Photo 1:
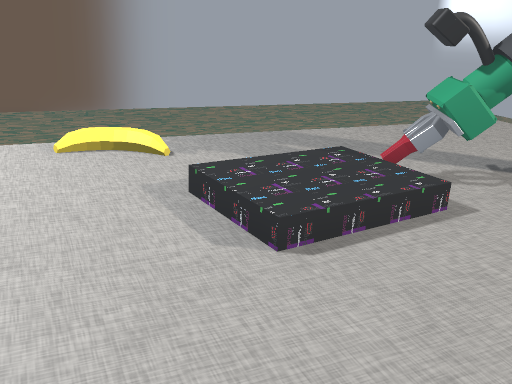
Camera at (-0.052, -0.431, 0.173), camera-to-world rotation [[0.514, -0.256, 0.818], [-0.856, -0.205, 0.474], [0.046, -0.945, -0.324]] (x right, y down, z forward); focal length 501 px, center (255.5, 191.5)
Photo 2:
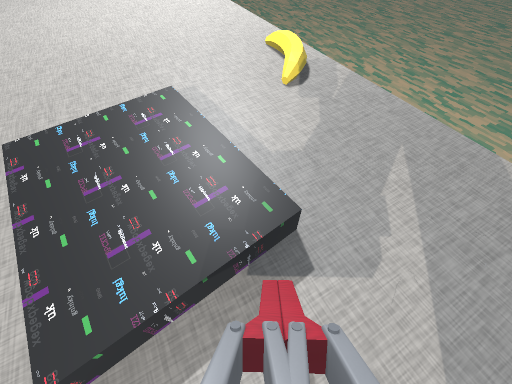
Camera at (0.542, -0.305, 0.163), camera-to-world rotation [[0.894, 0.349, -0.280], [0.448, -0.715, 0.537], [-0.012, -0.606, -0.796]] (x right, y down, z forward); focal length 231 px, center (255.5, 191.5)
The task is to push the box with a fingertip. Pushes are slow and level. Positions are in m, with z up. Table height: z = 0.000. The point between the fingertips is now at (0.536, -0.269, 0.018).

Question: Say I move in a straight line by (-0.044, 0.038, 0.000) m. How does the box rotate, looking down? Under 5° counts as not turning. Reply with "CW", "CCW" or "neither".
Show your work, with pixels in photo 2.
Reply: The push goes from (277, 292) to (242, 215).
In photo 2, it goes mostly up.
The center of mass is at (140, 184).
The push's line passes right of the center of mass.
Pushing up, right of the center of mass, turns it counterclockwise.
Answer: CCW
